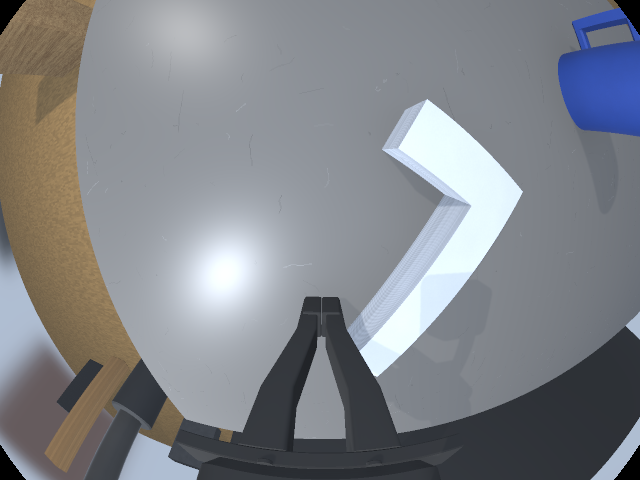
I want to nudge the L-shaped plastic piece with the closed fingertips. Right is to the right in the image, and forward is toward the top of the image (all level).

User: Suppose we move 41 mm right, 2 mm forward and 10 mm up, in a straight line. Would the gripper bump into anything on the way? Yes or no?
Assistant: Yes
